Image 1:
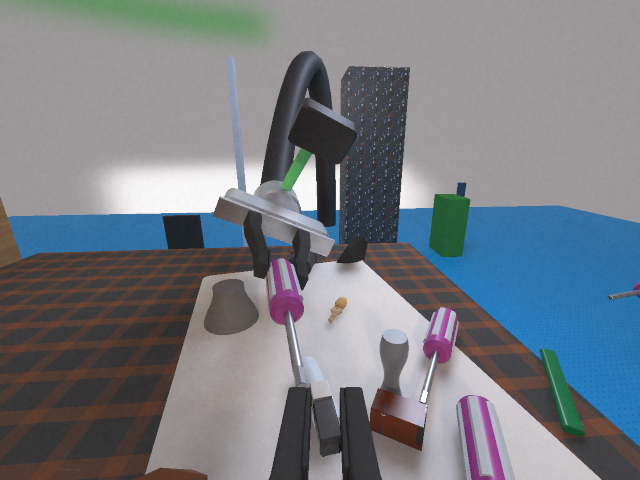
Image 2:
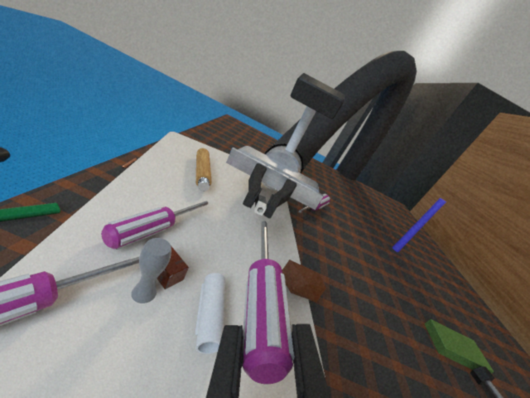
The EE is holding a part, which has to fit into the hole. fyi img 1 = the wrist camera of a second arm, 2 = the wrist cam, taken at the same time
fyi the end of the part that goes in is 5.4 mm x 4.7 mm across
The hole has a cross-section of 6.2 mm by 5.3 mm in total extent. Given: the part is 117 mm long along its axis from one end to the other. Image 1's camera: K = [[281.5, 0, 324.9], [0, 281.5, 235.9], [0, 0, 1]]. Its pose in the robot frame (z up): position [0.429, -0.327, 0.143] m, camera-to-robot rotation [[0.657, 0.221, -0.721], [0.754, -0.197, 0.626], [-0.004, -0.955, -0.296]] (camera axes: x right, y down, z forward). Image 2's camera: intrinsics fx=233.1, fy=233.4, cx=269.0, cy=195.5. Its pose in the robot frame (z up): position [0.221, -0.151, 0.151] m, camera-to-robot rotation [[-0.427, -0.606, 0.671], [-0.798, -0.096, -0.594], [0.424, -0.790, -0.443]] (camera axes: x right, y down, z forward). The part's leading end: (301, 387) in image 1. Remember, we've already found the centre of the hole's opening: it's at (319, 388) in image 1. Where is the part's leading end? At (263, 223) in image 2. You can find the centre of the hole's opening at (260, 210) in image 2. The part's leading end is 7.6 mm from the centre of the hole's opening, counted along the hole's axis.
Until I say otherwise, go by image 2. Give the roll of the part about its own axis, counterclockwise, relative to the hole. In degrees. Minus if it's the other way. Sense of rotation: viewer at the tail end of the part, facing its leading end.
2.9
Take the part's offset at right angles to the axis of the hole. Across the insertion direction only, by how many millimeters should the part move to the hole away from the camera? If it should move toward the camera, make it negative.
-8.9 mm
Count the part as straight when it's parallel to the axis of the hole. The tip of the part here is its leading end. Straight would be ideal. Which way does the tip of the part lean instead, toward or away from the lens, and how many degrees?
Toward the lens, 2.3°
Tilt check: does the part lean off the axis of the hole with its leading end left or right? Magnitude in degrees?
0.7° left
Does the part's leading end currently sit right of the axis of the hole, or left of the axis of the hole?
right
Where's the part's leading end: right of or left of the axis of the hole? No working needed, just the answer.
right
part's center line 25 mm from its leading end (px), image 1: (294, 347)
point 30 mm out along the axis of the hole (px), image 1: (308, 338)
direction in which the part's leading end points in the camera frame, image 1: [0.23, 0.35, -0.91]
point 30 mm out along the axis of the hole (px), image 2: (259, 228)
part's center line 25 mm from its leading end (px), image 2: (264, 240)
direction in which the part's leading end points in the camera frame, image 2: [-0.04, -0.44, 0.90]
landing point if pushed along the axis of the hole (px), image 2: (263, 218)
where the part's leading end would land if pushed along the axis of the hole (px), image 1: (303, 402)
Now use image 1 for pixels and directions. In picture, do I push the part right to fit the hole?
Yes
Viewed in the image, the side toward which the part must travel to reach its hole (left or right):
Right
